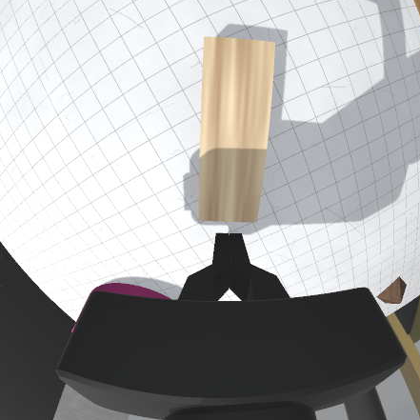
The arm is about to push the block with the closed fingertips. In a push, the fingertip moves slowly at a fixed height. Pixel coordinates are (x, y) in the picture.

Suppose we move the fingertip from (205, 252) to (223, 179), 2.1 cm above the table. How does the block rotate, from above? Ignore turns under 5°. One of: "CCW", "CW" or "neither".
neither
